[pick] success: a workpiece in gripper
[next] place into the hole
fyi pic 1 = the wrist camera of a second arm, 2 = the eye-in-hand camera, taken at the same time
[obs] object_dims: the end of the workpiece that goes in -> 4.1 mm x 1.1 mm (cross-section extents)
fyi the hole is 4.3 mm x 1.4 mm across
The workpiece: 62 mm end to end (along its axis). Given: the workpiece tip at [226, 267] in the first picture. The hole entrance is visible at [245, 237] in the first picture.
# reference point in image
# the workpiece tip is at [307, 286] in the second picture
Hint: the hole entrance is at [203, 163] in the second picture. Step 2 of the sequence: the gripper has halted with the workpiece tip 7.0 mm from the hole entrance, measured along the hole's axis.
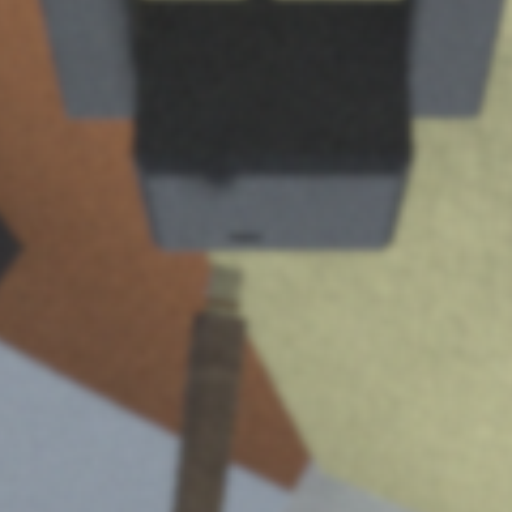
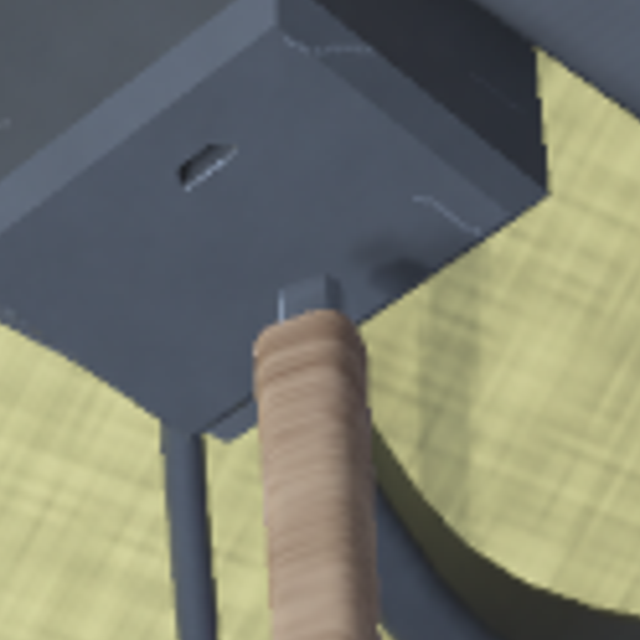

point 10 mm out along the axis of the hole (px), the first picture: [244, 311]
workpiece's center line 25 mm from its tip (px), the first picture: [201, 477]
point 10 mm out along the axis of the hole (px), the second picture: [200, 275]
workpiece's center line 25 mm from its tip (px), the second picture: [322, 567]
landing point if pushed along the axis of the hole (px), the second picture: [306, 209]
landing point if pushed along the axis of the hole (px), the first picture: [228, 213]
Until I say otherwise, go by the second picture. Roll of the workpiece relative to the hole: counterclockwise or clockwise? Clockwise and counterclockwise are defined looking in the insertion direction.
clockwise
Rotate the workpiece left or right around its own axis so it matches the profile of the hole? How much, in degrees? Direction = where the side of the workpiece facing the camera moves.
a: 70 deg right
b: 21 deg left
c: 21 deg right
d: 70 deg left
b
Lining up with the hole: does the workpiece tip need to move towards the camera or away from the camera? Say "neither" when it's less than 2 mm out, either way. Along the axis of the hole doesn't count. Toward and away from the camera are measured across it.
towards
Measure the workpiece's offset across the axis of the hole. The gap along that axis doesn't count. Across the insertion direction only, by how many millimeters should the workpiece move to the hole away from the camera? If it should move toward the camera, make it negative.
-3.7 mm
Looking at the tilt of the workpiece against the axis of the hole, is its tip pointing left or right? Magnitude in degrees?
left, 1 deg
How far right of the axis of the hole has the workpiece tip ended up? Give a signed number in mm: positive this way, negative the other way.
6.4
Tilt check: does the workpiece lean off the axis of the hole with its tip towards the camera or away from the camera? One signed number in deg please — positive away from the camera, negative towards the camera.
7
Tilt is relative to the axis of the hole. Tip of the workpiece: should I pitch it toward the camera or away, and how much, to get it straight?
Toward, 7°
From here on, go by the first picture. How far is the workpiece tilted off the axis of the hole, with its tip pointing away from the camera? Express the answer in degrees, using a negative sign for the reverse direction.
-4
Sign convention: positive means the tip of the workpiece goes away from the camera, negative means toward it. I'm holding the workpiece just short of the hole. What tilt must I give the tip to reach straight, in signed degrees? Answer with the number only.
4
